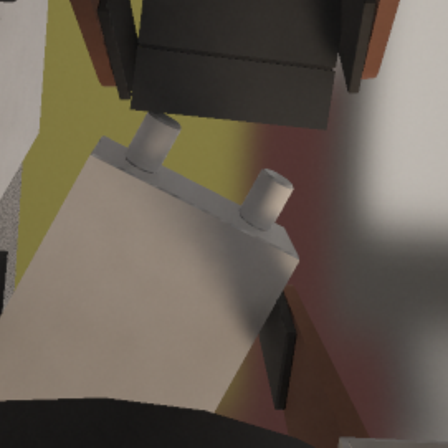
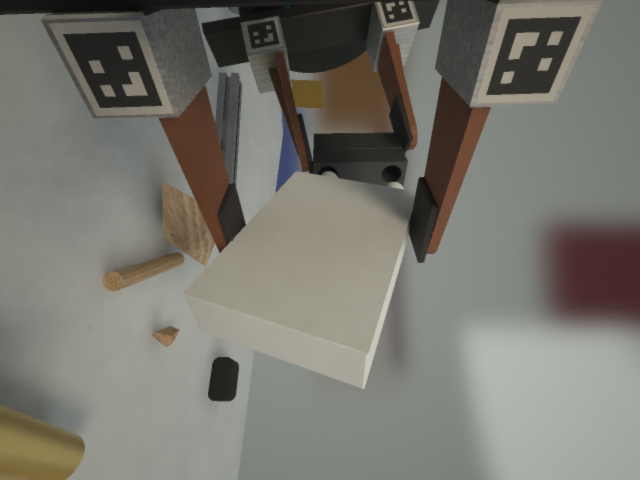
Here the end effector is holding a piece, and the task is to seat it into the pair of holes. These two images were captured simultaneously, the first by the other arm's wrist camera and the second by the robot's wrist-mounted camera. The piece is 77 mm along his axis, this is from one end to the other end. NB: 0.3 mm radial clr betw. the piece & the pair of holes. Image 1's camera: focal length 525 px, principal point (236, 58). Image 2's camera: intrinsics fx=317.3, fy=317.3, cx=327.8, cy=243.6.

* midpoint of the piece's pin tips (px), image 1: (223, 147)
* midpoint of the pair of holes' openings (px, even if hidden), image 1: (227, 113)
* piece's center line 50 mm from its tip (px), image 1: (109, 352)
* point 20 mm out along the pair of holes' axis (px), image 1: (215, 205)
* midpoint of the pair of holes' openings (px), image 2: (359, 175)
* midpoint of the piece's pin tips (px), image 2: (361, 184)
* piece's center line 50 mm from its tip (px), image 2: (314, 265)
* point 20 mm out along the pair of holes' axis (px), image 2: (364, 202)
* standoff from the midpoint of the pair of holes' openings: 7 mm
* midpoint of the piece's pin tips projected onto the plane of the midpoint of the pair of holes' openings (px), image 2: (359, 175)
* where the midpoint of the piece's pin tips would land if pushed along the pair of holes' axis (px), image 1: (227, 113)
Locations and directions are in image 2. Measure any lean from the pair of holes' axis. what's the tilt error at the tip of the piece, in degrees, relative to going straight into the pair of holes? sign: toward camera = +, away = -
-6°
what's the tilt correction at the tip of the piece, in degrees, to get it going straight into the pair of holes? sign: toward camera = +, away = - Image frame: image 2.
+6°
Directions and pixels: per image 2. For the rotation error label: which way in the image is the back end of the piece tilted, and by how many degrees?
Left, 21°
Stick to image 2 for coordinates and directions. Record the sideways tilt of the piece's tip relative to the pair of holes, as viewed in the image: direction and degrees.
Right, 21°
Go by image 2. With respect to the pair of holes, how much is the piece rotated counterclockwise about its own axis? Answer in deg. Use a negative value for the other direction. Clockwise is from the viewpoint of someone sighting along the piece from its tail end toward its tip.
+1
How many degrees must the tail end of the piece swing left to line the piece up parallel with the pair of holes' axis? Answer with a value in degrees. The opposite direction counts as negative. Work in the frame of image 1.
-22
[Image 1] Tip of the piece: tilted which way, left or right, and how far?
22° to the right
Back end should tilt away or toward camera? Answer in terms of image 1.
away
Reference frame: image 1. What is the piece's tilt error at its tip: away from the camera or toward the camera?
The tip is off by 4° away from the camera.
